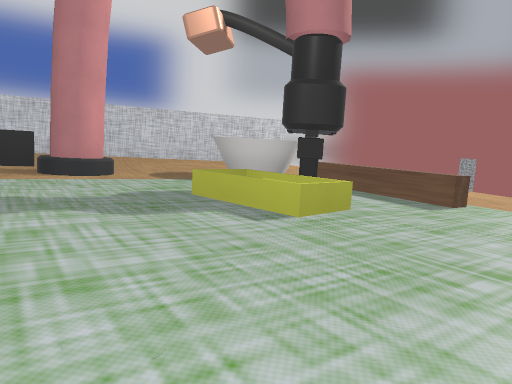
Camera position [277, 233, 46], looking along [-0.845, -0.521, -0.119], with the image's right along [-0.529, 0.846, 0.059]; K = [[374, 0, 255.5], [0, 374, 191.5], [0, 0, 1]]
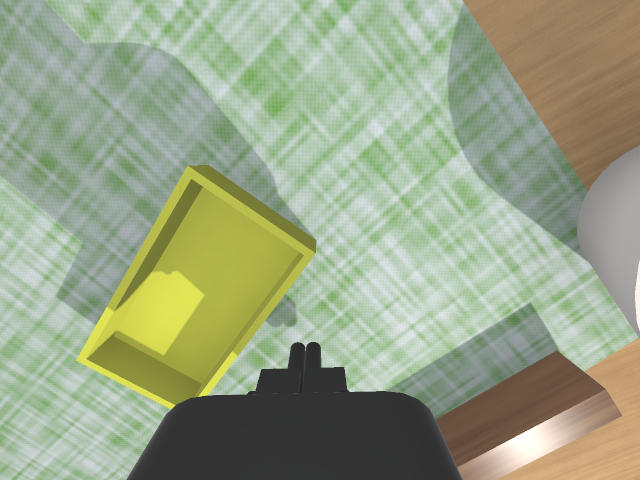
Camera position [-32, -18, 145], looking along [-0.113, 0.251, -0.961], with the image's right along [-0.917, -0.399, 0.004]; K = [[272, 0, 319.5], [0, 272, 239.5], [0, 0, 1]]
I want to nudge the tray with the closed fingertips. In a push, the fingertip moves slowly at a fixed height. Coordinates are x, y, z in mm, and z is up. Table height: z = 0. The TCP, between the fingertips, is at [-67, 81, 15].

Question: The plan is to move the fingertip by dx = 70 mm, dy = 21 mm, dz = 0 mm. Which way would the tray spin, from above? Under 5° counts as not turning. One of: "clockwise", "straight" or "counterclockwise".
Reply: clockwise

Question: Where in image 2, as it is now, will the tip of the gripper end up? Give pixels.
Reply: [174, 341]

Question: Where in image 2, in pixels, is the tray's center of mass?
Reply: [201, 295]

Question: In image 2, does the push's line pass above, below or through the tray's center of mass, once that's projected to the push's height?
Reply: Below it
